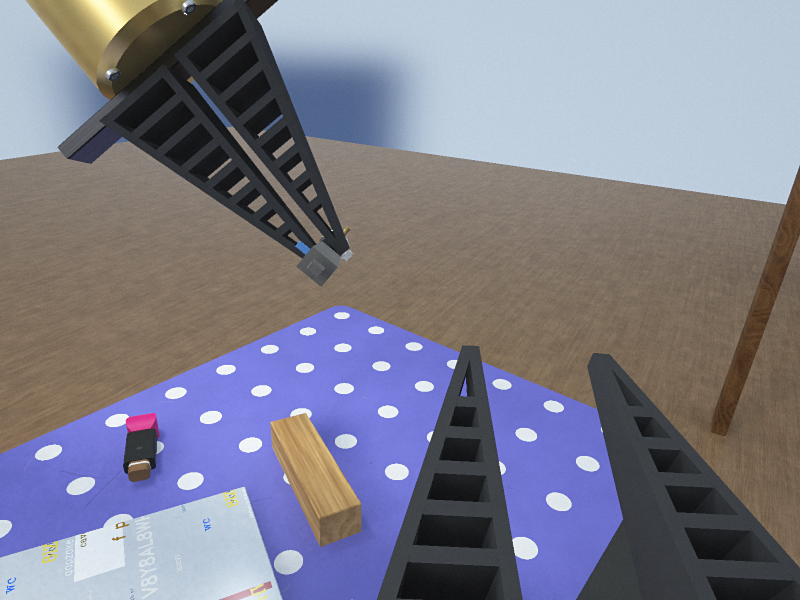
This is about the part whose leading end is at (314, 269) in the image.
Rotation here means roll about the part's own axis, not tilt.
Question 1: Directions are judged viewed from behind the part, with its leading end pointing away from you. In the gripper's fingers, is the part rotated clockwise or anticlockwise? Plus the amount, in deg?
11° clockwise
